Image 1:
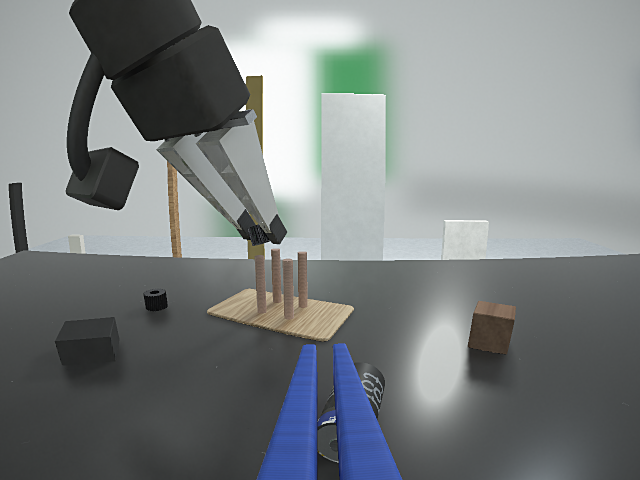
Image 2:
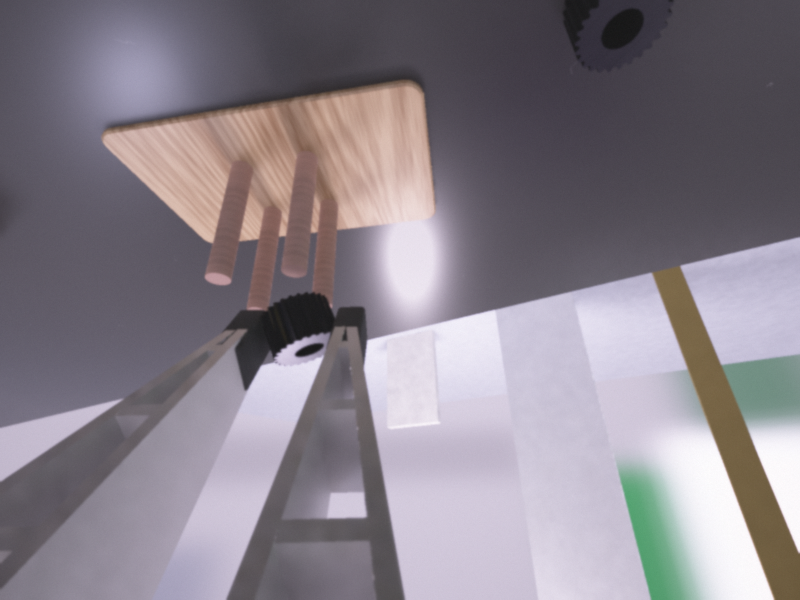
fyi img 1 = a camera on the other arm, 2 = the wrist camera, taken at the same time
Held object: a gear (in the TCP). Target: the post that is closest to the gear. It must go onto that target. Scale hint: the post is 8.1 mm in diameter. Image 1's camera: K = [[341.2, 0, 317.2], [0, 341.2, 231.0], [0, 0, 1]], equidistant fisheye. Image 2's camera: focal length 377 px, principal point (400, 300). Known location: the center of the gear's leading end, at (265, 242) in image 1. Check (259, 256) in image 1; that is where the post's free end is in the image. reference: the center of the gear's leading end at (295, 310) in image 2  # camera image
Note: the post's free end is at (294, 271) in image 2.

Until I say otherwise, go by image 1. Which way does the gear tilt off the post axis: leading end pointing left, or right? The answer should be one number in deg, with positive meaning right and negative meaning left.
15
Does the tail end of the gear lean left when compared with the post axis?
Yes
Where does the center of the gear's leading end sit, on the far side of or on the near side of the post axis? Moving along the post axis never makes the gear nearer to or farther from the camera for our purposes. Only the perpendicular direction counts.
Far side
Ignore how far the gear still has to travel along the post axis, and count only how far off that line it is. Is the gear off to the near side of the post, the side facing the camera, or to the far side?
far
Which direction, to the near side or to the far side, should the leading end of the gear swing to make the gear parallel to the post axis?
Far side
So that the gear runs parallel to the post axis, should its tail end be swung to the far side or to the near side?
Near side
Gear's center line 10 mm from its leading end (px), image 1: (261, 230)
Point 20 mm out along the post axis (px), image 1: (258, 232)
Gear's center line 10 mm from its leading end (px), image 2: (304, 336)
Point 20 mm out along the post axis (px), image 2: (287, 328)
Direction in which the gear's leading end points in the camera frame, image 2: [-0.40, -0.84, 0.38]
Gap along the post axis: 11 mm
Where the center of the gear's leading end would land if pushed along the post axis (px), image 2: (298, 282)
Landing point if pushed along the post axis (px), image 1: (265, 254)
